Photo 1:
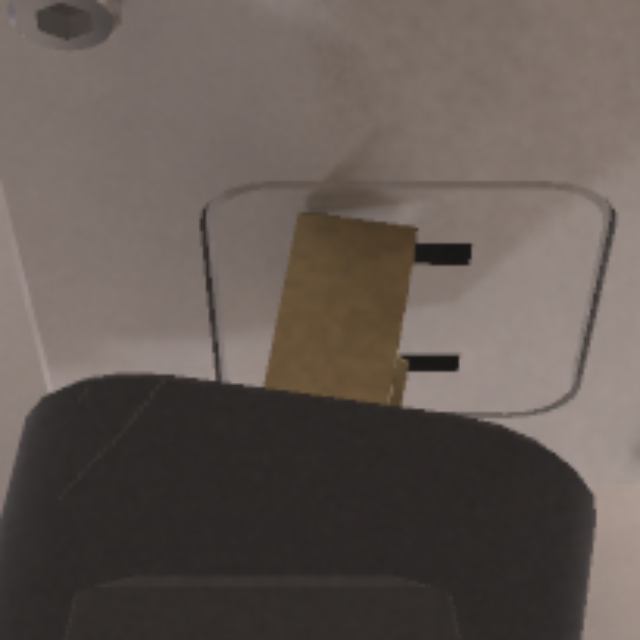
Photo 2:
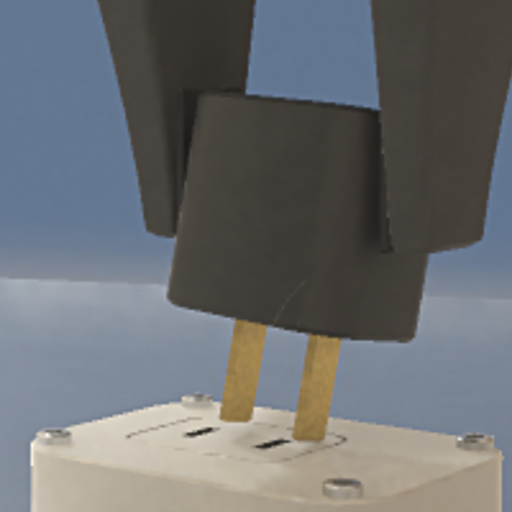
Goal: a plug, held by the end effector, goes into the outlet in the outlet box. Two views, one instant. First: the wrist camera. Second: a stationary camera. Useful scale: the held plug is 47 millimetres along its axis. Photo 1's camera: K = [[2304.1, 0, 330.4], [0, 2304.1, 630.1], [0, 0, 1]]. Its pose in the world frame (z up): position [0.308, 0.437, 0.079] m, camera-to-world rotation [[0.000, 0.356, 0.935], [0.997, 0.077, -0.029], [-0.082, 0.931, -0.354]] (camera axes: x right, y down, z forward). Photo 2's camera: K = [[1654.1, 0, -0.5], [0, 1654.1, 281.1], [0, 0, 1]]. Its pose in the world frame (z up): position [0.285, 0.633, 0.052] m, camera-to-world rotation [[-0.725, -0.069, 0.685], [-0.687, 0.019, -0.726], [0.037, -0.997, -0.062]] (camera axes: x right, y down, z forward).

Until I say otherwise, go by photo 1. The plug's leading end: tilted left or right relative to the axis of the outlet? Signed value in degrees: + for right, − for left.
8.7
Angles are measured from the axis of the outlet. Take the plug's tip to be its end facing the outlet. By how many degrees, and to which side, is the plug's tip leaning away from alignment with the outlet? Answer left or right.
8.7 degrees, right
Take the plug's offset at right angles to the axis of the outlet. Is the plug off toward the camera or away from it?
toward
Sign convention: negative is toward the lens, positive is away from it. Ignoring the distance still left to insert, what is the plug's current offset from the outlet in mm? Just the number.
-4.3
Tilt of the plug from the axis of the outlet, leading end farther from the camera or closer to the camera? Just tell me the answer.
farther
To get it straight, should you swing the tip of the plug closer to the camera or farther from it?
closer
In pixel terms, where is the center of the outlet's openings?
(402, 310)
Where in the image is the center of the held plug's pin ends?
(356, 292)
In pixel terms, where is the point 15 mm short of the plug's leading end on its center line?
(313, 529)
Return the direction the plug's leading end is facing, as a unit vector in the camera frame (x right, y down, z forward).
[0.15, -0.89, 0.43]
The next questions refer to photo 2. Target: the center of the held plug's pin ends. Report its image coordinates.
(270, 431)
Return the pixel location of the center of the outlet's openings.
(235, 438)
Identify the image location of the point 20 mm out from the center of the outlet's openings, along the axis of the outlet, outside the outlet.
(235, 301)
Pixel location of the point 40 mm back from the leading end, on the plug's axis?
(316, 156)
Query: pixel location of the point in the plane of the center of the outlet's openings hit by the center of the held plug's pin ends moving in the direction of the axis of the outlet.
(270, 439)
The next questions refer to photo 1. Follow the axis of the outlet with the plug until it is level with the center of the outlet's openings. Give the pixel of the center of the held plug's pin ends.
(356, 273)
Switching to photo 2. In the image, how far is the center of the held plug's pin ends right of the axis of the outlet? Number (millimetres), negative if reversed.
5.0
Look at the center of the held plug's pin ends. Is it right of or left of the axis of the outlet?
right
